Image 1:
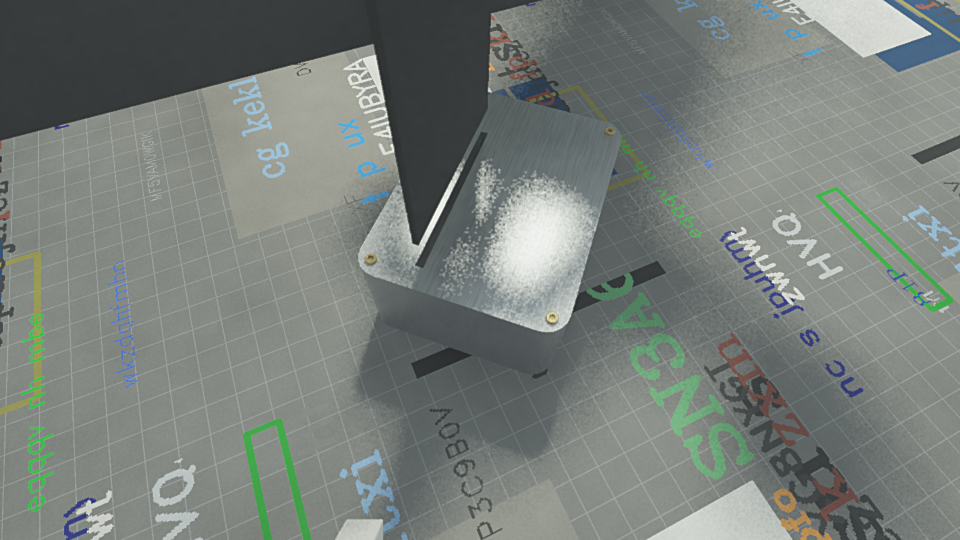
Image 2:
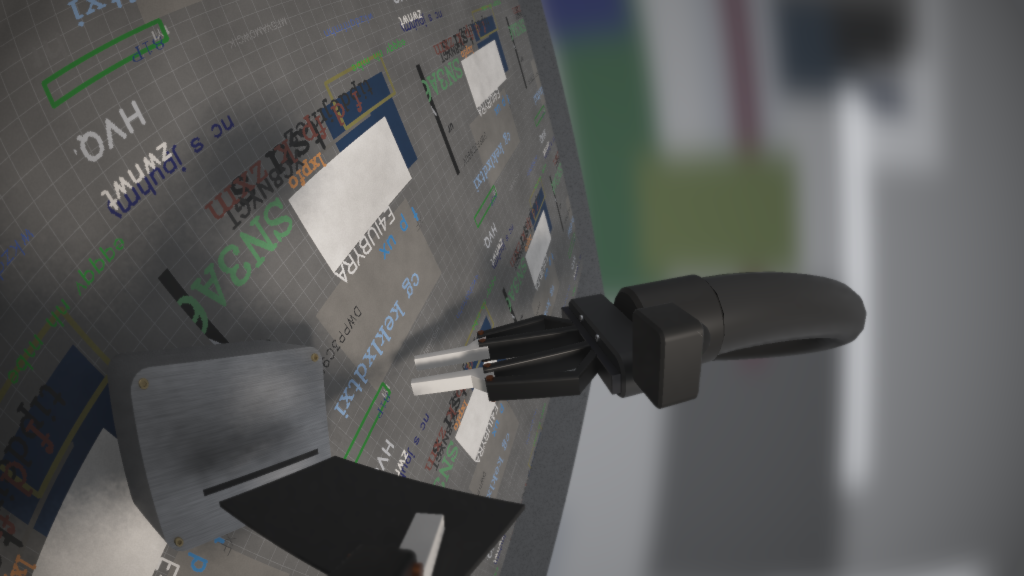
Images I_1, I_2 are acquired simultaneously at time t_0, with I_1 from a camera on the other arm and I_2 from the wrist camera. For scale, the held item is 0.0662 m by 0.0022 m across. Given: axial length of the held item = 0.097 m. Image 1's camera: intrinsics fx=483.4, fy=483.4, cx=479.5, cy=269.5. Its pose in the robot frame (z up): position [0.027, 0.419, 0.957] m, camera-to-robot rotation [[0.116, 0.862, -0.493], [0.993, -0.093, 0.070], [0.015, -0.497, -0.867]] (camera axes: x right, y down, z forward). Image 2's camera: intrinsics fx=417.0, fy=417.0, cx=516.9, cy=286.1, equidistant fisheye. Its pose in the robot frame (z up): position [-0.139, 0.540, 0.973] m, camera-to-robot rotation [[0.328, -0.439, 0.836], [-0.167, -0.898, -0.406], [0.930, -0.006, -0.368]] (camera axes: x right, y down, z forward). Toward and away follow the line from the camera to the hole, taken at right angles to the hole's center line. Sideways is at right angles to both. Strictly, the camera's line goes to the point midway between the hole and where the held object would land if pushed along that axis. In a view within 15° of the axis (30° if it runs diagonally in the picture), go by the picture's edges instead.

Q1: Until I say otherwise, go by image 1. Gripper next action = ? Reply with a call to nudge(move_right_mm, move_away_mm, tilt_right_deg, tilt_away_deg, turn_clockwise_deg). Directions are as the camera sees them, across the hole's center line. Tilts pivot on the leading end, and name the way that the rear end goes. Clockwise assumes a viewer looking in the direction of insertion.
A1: nudge(0.0, 0.0, 0, 0, 0)
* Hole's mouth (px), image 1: (454, 193)
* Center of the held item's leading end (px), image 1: (453, 170)
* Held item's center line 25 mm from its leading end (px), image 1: (450, 114)
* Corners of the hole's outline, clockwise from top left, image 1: (481, 131), (488, 133), (423, 268), (414, 265)
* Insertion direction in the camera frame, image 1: [-0.01, 0.50, 0.87]
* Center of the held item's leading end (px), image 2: (282, 479)
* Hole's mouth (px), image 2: (265, 471)
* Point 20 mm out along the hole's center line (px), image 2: (292, 484)
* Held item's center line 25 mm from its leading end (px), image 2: (320, 497)
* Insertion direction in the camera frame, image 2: [-0.93, 0.01, 0.37]
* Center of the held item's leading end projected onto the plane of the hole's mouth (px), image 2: (265, 471)
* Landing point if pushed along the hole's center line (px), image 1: (454, 193)
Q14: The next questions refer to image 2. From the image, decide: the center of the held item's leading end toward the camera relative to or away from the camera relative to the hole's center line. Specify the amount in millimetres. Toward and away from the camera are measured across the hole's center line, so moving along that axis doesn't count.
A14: 0.0 mm
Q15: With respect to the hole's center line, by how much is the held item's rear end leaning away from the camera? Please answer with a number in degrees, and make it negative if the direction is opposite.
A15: 0
